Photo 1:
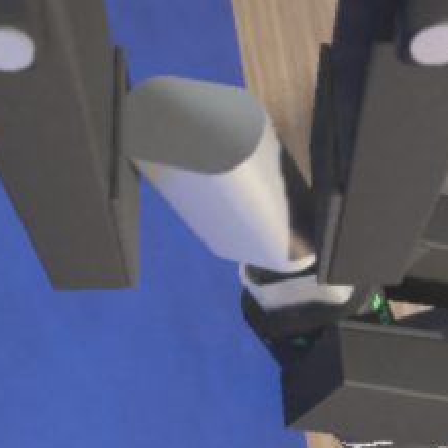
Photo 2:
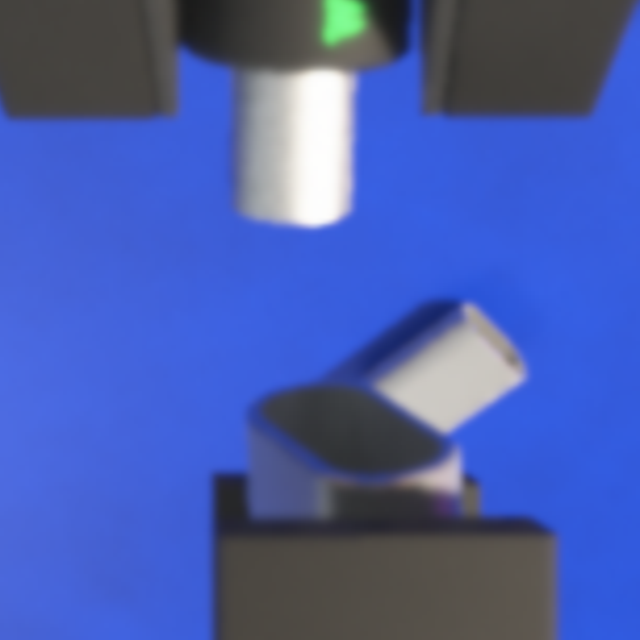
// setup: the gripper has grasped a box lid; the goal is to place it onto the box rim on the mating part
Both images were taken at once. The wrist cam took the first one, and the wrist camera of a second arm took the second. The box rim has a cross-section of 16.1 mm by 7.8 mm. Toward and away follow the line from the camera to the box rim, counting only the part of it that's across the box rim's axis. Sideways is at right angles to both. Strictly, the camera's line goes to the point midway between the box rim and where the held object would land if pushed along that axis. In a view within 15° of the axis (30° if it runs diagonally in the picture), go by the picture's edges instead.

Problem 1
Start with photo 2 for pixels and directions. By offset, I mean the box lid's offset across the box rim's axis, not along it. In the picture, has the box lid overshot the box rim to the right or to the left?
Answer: It has overshot to the right.
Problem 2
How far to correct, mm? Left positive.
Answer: 5 mm
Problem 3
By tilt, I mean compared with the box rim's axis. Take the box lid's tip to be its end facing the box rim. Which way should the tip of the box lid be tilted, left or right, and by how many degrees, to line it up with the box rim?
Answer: Right, 5 degrees
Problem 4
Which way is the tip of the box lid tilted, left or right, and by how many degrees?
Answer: Left, 5 degrees
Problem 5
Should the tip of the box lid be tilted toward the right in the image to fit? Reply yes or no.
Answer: yes
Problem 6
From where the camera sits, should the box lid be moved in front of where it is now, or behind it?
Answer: behind
